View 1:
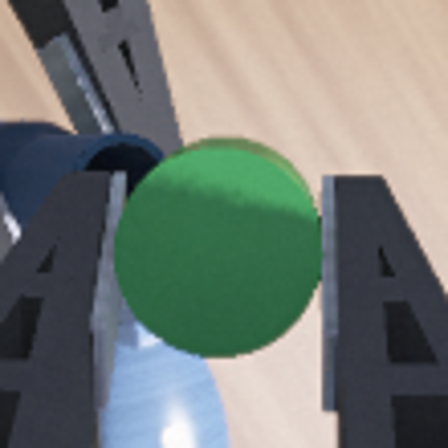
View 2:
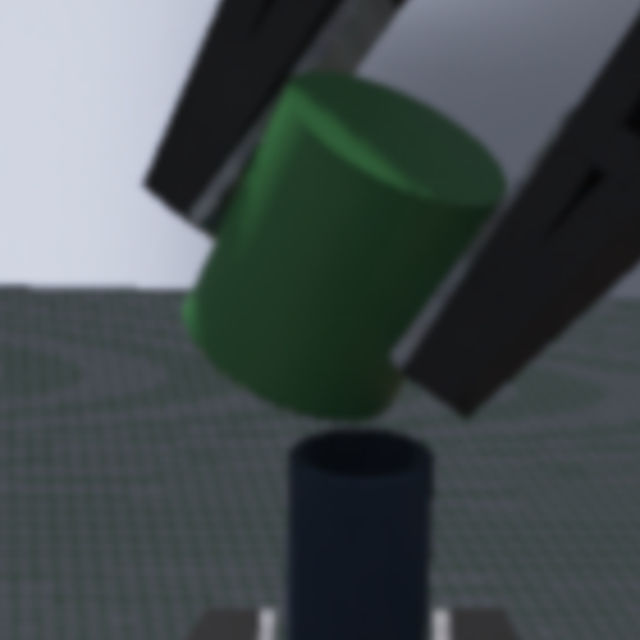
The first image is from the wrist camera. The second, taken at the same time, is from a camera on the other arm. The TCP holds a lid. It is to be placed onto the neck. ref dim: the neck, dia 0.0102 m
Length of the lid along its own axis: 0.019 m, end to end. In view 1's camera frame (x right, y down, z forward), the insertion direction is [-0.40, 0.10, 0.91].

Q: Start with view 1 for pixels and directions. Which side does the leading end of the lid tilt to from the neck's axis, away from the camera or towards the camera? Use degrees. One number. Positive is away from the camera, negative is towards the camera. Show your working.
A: Leading end at (225, 229)
10 mm back along its center line: (221, 241)
If it were straight, that would be at (272, 234)
The difference has a component of 45.4 px towards the camera
At about 11.12 px/mm, that's 45.4 / 11.12 = 4.1 mm
Its tail end leans asin(4.1 / 10) = 24° that way, so its leading end points away from the camera
=> 24
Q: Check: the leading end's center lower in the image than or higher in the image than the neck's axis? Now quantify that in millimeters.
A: Lower, 2.8 mm
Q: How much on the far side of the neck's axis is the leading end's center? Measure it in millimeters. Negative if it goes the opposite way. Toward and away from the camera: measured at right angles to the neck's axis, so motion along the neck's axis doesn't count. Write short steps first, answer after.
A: View 1: leading end at (225, 229), neck at (123, 190)
View 2: leading end at (288, 353), neck at (361, 453)
Let g be the gap along the axis, d the offset away from view 1's camera, and s the offset downward in view 1
s ≈ 2.8 mm
In view 1 it looks 9.1 mm out along the axis: 0.34 g + 0.94 d - 0.02 s = 9.1
In view 2 it looks 7.0 mm out along the axis: 0.92 g + 0.2 d + 0.33 s = 7.0
Solving: g = 4.9 mm, d = 8.0 mm
=> 8.0
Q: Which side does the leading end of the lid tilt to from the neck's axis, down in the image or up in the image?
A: Up
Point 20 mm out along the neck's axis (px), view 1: (209, 194)
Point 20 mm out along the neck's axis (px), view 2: (368, 174)
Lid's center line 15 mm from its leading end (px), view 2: (377, 179)
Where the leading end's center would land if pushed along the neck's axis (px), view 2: (288, 416)
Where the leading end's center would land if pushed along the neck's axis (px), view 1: (204, 228)
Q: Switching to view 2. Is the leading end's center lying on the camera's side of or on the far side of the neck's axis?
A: Far side
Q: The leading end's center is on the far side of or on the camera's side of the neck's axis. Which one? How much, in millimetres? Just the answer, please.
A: Far side, 6.7 mm
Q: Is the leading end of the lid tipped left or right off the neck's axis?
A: Left
